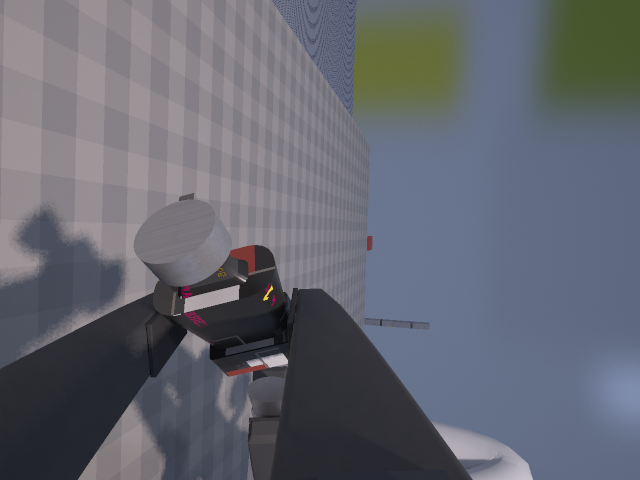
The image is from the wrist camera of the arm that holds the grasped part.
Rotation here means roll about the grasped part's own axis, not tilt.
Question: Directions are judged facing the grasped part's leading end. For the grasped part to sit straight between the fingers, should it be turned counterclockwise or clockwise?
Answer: counterclockwise
